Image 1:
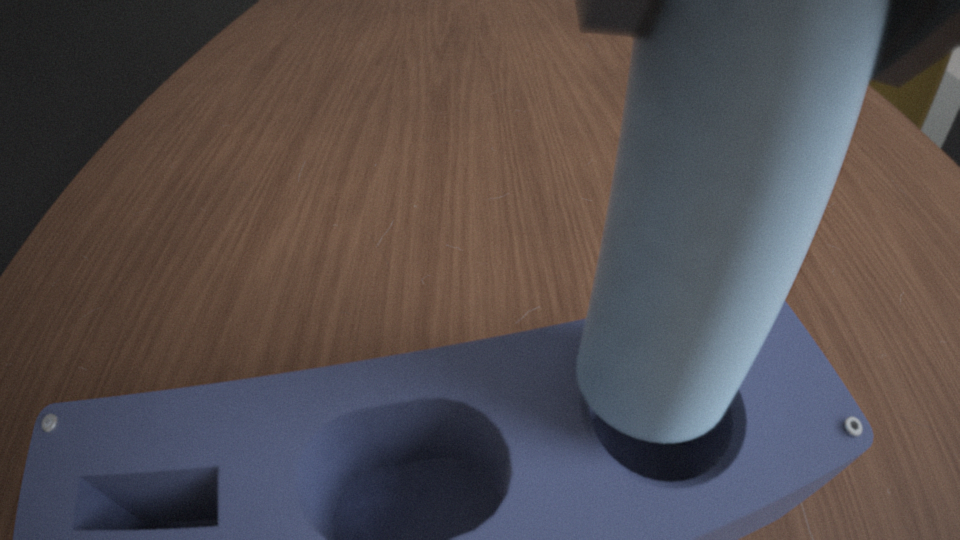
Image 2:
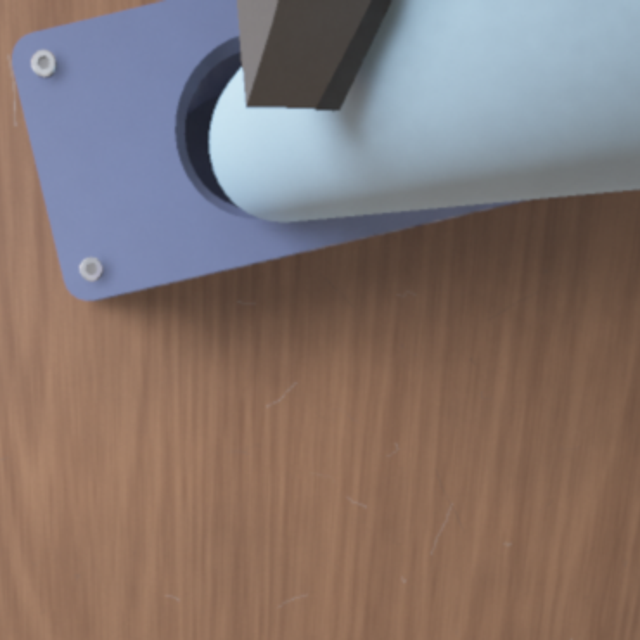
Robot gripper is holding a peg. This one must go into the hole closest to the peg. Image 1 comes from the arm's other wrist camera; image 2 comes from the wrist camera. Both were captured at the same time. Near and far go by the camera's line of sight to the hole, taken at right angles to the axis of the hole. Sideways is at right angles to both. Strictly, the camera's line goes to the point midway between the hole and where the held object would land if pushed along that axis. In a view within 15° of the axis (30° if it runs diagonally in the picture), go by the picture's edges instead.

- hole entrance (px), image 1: (667, 406)
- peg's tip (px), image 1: (654, 375)
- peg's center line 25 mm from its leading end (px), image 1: (696, 258)
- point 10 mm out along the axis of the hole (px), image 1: (685, 374)
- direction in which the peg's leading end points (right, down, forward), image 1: [-0.02, 0.78, 0.63]
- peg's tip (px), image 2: (288, 138)
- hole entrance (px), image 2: (262, 127)
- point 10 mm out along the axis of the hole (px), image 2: (278, 109)
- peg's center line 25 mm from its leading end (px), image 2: (344, 107)
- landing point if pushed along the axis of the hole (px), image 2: (279, 146)
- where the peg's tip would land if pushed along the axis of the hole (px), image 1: (646, 392)
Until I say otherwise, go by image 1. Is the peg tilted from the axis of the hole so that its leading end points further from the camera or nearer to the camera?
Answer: nearer
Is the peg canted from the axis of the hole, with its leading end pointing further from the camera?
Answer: no
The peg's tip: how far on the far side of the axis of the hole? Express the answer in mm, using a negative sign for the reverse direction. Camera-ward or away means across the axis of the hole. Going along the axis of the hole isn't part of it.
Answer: 0.6
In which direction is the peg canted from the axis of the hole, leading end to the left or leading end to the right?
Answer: right
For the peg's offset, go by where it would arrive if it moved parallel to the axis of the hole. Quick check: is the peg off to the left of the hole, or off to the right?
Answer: It's off to the left.
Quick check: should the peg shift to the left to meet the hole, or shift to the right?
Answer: It should shift to the right.
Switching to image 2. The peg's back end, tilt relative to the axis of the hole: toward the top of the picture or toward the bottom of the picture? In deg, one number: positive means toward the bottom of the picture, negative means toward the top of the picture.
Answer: 6
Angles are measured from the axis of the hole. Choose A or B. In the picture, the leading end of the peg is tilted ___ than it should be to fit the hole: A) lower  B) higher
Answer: B
